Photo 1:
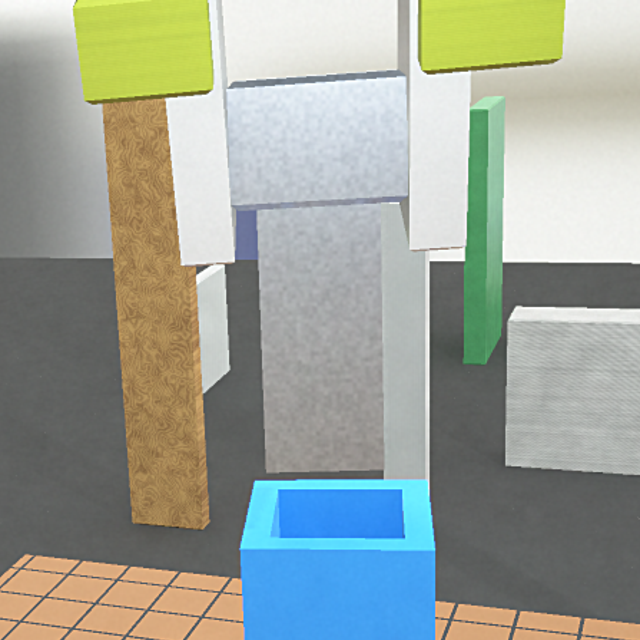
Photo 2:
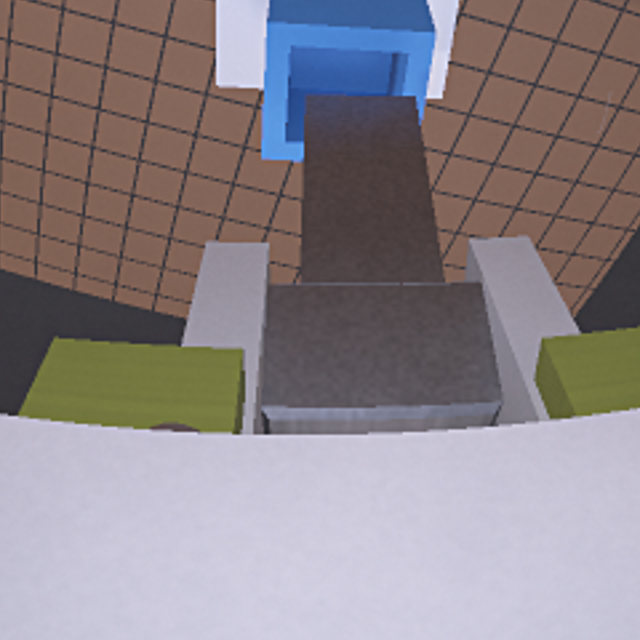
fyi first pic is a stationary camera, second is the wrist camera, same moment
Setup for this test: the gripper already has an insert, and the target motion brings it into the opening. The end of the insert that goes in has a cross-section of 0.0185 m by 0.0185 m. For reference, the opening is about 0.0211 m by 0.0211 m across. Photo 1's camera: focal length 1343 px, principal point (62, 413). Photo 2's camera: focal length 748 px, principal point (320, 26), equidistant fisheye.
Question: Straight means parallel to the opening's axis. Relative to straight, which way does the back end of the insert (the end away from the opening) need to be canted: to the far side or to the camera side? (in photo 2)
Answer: Camera side

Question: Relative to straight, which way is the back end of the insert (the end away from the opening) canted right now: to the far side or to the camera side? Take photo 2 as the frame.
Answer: Far side

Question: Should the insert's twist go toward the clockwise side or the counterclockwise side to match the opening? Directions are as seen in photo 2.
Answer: clockwise

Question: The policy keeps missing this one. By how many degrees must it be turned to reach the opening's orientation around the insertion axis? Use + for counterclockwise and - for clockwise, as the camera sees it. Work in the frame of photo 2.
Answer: -4°

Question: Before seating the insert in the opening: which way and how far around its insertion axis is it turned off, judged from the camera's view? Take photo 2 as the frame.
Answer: counterclockwise 4°

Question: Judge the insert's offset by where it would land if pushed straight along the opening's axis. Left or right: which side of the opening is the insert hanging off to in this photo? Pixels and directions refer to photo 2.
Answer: right

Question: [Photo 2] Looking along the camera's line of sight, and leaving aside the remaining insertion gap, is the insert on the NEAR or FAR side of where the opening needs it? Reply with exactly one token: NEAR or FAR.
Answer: FAR

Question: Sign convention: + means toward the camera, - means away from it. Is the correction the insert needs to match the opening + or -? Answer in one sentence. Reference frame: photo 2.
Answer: The correction is +.

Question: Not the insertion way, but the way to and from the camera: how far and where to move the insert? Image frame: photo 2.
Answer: 2 mm closer to the camera
